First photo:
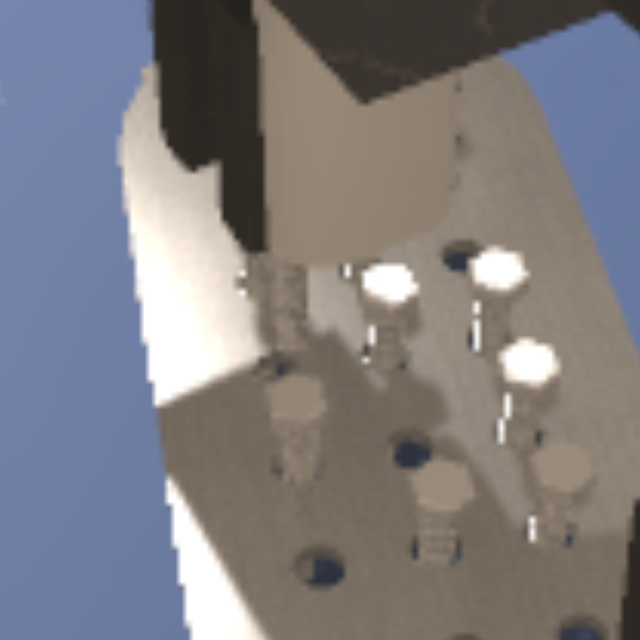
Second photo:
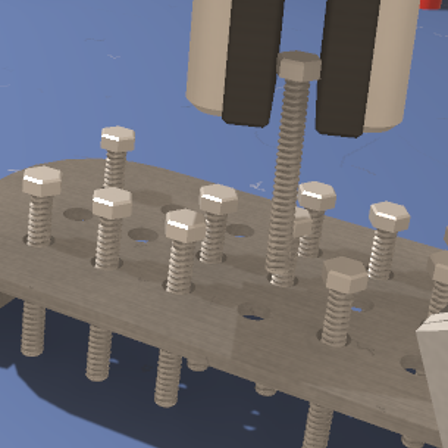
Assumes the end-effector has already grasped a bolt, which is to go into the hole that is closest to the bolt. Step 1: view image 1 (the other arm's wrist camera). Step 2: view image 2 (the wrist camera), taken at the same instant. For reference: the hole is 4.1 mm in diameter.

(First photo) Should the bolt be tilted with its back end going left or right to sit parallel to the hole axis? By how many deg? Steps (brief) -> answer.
Bottom at [290, 341]
10 mm back along its center line: [287, 256]
If it were straight, that would be at [289, 259]
The difference has a component of 1.6 px left
At about 12.78 px/mm, that's 1.6 / 12.78 = 0.1 mm
Its back end leans asin(0.1 / 10) = 1° that way, so its bottom points right
So: right, 1°
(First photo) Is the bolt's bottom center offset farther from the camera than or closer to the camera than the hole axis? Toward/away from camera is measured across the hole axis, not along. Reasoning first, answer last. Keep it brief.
The first photo: bottom at [290, 341], hole at [277, 369]
The second photo: bottom at [276, 269], hole at [254, 310]
Let g be the gap along the axis, d the offset away from the first photo's camera, and s the offset to the right in the first photo
s ≈ 1.1 mm
In the first photo it looks 2.4 mm out along the axis: 0.62 g + 0.78 d = 2.4
In the second photo it looks 1.9 mm across the axis (right is positive): -0.89 d + 0.46 s = 1.9
Solving: g = 5.8 mm, d = -1.6 mm
So: closer
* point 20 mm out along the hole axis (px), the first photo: [274, 208]
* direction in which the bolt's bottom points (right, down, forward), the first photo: [0.01, 0.75, 0.66]
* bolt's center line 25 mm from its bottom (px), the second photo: [299, 64]
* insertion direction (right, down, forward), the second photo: [-0.13, 0.94, 0.33]
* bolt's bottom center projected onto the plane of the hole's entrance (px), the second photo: [270, 312]
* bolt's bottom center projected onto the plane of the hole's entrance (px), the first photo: [290, 384]
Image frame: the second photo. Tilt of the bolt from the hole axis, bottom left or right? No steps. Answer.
right
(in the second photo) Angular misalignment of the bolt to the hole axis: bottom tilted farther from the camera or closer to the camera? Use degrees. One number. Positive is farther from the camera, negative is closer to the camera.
0
